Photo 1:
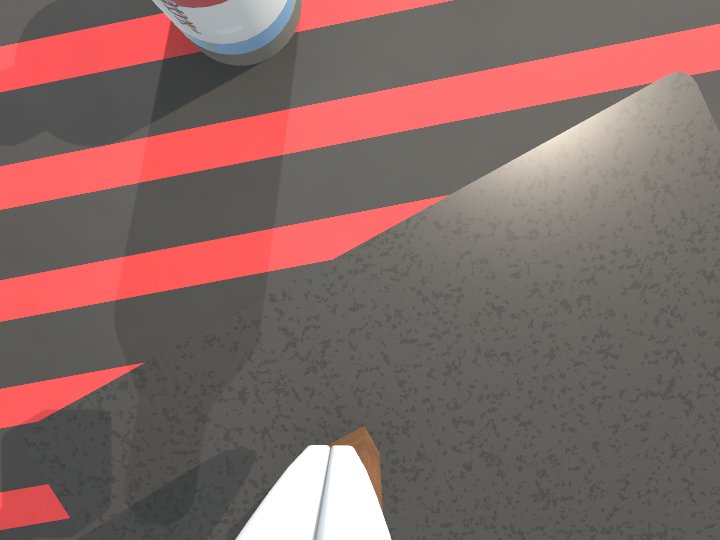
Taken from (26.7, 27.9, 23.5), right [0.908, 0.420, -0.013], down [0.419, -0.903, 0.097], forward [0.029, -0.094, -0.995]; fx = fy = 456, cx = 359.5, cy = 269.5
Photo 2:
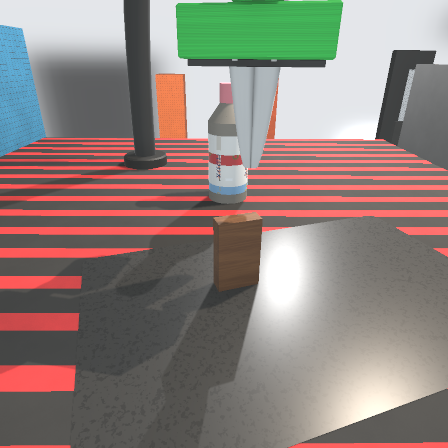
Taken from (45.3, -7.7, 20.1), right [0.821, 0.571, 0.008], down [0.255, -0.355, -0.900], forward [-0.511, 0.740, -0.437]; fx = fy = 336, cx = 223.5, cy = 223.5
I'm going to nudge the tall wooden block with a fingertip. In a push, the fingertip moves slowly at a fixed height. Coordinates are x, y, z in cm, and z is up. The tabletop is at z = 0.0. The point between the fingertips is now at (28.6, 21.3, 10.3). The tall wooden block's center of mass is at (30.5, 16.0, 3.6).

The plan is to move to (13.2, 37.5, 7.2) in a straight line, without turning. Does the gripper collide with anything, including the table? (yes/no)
yes
